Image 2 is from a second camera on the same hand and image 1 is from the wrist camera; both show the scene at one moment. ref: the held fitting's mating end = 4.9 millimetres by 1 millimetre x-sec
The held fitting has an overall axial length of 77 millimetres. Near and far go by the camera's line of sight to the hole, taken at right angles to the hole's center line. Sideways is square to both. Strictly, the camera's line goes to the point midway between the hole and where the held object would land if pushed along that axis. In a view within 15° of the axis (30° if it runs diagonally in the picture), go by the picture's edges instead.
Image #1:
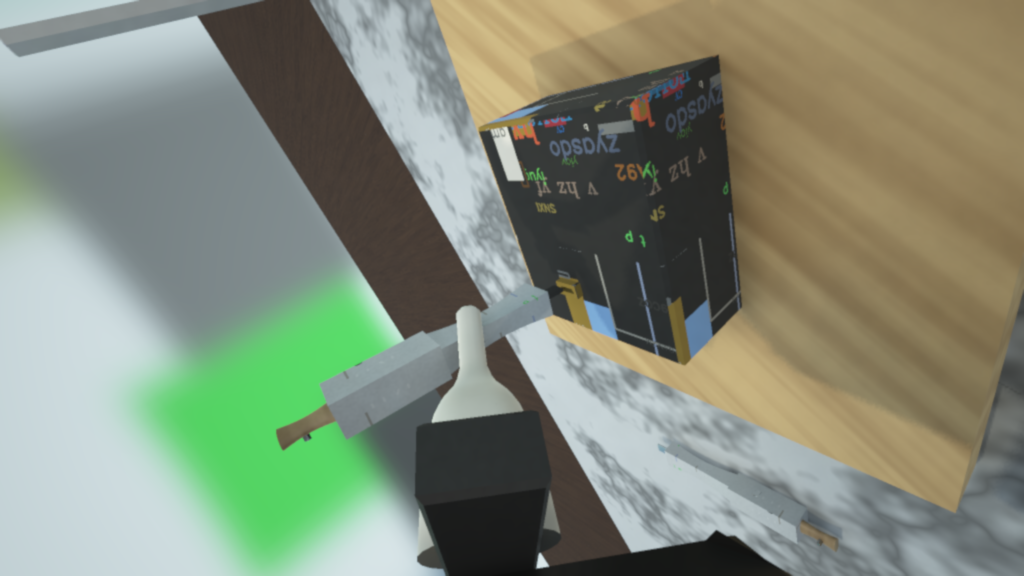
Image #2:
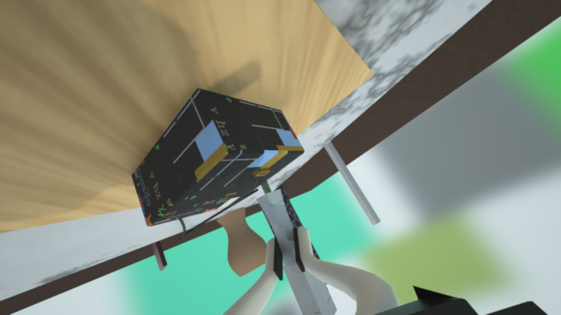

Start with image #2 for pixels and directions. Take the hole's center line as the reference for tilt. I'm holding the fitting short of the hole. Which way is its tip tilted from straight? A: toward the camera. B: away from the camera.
A

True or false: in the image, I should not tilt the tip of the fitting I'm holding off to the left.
False

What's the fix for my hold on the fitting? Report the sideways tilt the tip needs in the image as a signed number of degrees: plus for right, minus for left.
-3°

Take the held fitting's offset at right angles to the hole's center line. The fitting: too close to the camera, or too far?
Too far

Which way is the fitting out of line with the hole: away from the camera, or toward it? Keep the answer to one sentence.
It is out of line away from the camera.

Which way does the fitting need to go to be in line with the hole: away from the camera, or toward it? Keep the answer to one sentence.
It needs to go toward the camera.

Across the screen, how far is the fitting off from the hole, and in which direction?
1 mm to the left

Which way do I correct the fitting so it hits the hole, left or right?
right

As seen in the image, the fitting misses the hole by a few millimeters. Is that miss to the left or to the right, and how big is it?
To the left, 1 mm
